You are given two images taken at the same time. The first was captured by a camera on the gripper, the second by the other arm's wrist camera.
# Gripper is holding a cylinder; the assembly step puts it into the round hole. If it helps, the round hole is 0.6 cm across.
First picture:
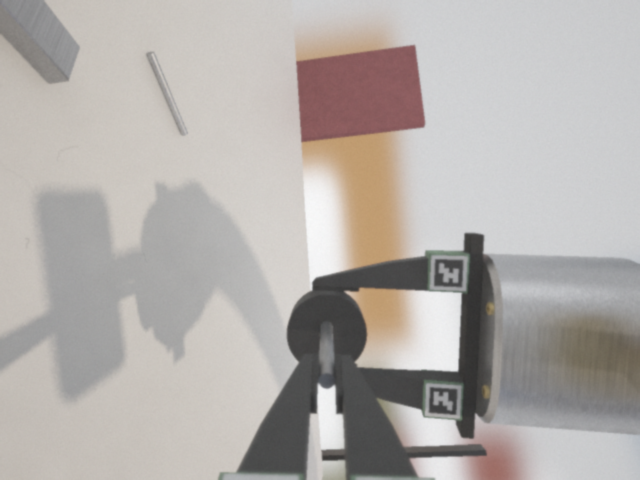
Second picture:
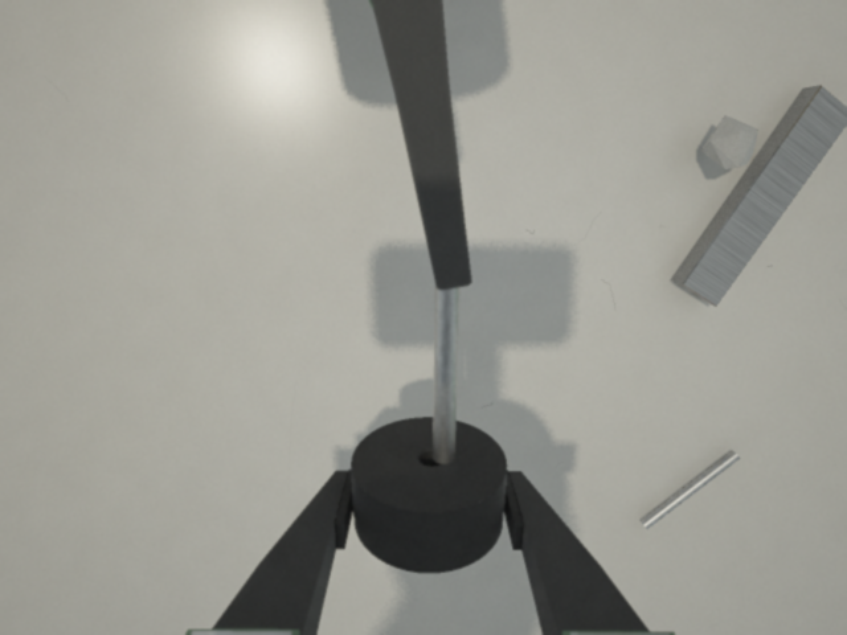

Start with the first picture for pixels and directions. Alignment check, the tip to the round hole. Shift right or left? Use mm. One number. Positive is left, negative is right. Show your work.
Tip at (326, 326), round hole at (326, 333)
Gap along the axis ≈ 0.2 mm
Pushed straight in, it lands at (326, 326)
Its miss has a component of 0.4 px right
Scale that way ≈ 2.27 px/mm
Offset = 0.4 / 2.27 = 0.2 mm
Answer: 0.2

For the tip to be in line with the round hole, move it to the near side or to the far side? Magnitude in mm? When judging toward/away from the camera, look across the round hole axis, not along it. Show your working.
The first picture: tip at (326, 326), round hole at (326, 333)
The second picture: tip at (443, 457), round hole at (431, 457)
Let g be the gap along the axis, d the offset away from the first picture's camera, and s the offset to the right in the first picture
s ≈ 0.2 mm
In the first picture it looks -2.7 mm out along the axis: 0.31 g + 0.95 d = -2.7
In the second picture it looks 0.1 mm out along the axis: 0.81 g - 0.04 d - 0.59 s = 0.1
Solving: g = 0.1 mm, d = -2.9 mm
Answer: 2.9 mm to the far side

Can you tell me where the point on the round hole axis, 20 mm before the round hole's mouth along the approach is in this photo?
(326, 349)

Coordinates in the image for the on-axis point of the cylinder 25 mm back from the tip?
(326, 346)

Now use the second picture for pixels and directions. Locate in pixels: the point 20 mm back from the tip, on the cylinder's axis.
(445, 379)

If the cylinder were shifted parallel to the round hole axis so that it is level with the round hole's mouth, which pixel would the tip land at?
(443, 457)
